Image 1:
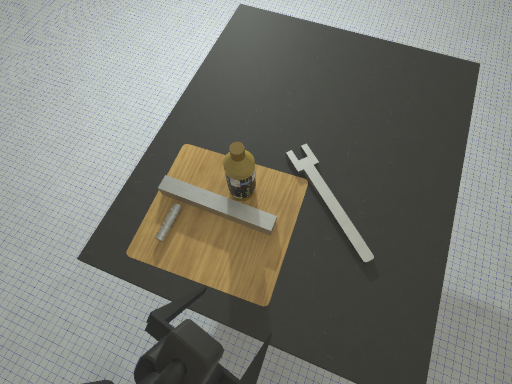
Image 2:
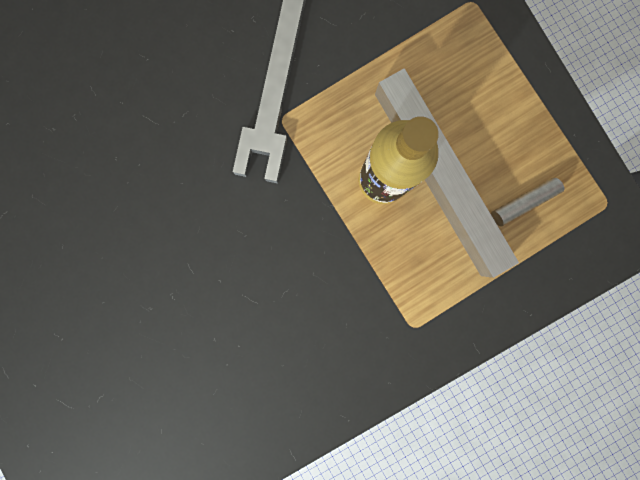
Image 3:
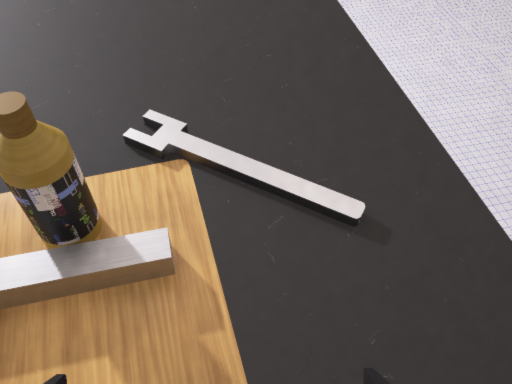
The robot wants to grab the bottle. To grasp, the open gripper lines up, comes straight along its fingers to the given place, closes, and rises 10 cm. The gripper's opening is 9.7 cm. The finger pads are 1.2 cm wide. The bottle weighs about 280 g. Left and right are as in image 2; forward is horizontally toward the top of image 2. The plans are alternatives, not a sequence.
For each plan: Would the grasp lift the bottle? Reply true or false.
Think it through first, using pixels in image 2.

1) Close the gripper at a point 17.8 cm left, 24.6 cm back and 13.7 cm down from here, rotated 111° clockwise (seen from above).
Open fingertips: (343, 166) and (442, 173)
Their height above the table: 9.9 cm
Way in: clear.
The fingers overlap it by 2.8 cm from their tips.
Width at the pads: 5.7 cm
Once gripped, the pads press on it about 20° from head-on.
Weight: about 280 g
Center of mass: (394, 165)
The pads can hold that.
Answer: true

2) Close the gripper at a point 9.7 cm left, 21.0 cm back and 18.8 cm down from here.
Open fingertips: (442, 108) and (469, 189)
Their height above the table: 4.8 cm
Way in: clear.
Between the pads: nothing. They close 5.6 cm to the side of it.
Answer: false

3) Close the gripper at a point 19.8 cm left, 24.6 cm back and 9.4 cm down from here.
Open fingertips: (362, 104) and (397, 211)
Their height above the table: 14.2 cm
Way in: clear.
The fingers overlap it by 3.8 cm from their tips.
Width at the pads: 2.7 cm
Once gripped, the pads press on it head-on.
Weight: about 280 g
Center of mass: (394, 165)
The pads can hold that.
Answer: true
